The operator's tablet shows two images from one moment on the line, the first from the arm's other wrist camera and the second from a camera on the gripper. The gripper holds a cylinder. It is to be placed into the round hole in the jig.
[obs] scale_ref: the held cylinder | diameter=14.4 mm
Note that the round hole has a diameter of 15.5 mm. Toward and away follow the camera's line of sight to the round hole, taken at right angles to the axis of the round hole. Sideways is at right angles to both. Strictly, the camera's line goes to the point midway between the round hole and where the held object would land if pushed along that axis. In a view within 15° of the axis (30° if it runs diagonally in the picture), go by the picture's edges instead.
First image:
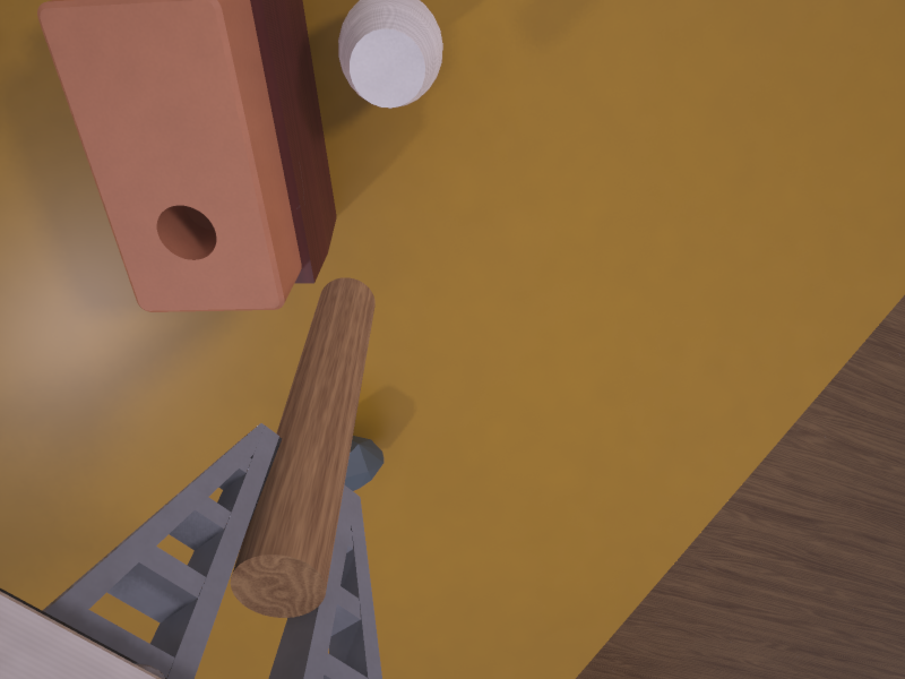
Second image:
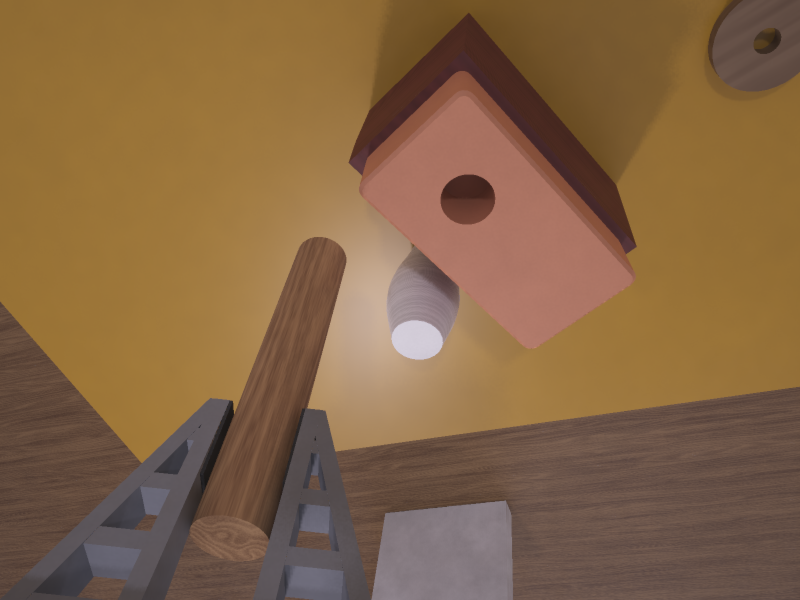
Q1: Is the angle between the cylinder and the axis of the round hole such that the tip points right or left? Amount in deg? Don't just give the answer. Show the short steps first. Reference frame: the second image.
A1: Tip at [322, 257]
50 mm back along its center line: [282, 378]
If it were straight, that would be at [286, 367]
The difference has a component of 4.0 px left
At about 4.42 px/mm, that's 4.0 / 4.42 = 0.9 mm
Its back end leans asin(0.9 / 50) = 1° that way, so its tip points right
So: right, 1°

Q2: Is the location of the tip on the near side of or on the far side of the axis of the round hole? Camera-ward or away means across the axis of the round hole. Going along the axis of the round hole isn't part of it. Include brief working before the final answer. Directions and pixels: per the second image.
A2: The second image: tip at [322, 257], round hole at [467, 200]
The first image: tip at [347, 302], round hole at [186, 233]
Let g be the gap along the axis, d the offset away from the second image's camera, and s the offset to the right in the second image
s ≈ -39.2 mm
In the second image it looks 12.4 mm out along the axis: 0.42 g + 0.88 d + 0.24 s = 12.4
In the first image it looks -11.7 mm out along the axis: 0.56 g - 0.83 d - 0.06 s = -11.7
Solving: g = 6.8 mm, d = 21.5 mm
So: far side

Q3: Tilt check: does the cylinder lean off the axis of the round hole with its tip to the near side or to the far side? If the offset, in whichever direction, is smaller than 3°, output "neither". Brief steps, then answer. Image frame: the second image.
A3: Tip at [322, 257]
50 mm back along its center line: [282, 378]
If it were straight, that would be at [286, 367]
The difference has a component of 11.9 px to the far side
At about 3.34 px/mm, that's 11.9 / 3.34 = 3.6 mm
Its back end leans asin(3.6 / 50) = 4° that way, so its tip points to the near side
So: near side
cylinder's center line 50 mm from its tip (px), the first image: [318, 421]
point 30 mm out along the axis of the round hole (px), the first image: [137, 290]
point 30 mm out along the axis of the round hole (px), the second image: [471, 251]
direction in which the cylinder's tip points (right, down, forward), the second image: [0.08, -0.61, 0.79]
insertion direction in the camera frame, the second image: [0.06, -0.55, 0.83]
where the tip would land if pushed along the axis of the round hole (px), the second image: [325, 246]
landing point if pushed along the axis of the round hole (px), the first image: [351, 289]

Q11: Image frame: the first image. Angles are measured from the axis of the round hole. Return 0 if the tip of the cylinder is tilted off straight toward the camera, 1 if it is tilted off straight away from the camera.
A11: 1

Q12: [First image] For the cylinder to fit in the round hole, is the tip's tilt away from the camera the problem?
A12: Yes
